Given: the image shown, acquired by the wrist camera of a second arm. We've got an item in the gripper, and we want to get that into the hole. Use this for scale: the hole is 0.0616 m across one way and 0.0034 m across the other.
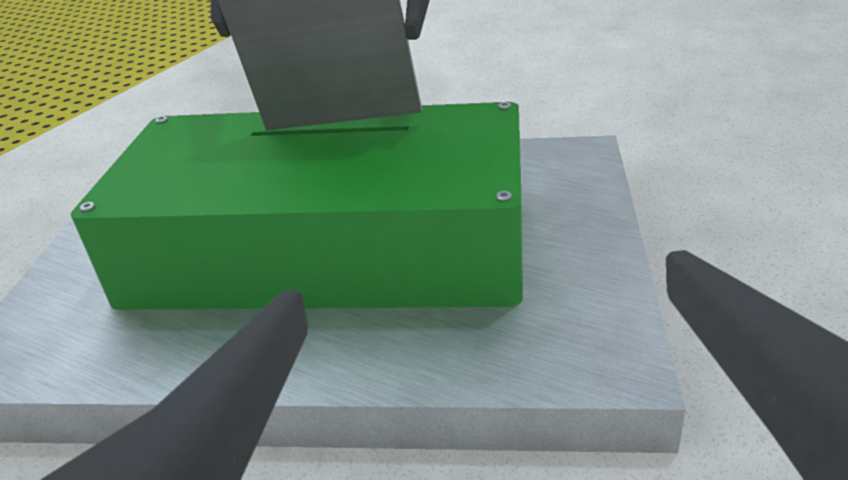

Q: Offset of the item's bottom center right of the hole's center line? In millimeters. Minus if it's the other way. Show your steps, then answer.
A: Bottom at (343, 119), hole at (328, 131)
Gap along the axis ≈ 3.6 mm
Pushed straight in, it lands at (344, 128)
Its miss has a component of 15.8 px right
Scale that way ≈ 2.63 px/mm
Offset = 15.8 / 2.63 = 6.0 mm
=> 6.0
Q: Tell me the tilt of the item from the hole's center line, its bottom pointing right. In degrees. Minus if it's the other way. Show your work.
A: Bottom at (343, 119)
30 mm back along its center line: (322, 47)
If it were straight, that would be at (330, 43)
The difference has a component of 8.6 px left
At about 2.83 px/mm, that's 8.6 / 2.83 = 3.0 mm
Its upper end leans asin(3.0 / 30) = 6° that way, so its bottom points right
=> 6
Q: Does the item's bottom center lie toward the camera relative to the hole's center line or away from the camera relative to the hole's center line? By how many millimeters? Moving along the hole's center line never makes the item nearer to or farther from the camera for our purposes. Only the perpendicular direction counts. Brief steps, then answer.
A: Bottom at (343, 119), hole at (328, 131)
Gap along the axis ≈ 3.6 mm
Pushed straight in, it lands at (344, 128)
Its miss has a component of 0.2 px away from the camera
Scale that way ≈ 1.15 px/mm
Offset = 0.2 / 1.15 = 0.2 mm
=> away, 0.2 mm
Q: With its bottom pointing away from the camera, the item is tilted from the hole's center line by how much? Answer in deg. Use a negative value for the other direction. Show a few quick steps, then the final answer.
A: If it were straight, the item would be seen about 65° from end-on
It's seen about 62° from end-on
Its upper end leans 65 - 62 = 3° toward the camera, so its bottom points away from the camera
=> 3
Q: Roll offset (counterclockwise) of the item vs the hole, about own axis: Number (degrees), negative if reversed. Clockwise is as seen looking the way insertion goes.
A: 0
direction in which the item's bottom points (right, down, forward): [0.17, 0.76, 0.63]
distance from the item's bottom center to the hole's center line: 6.0 mm
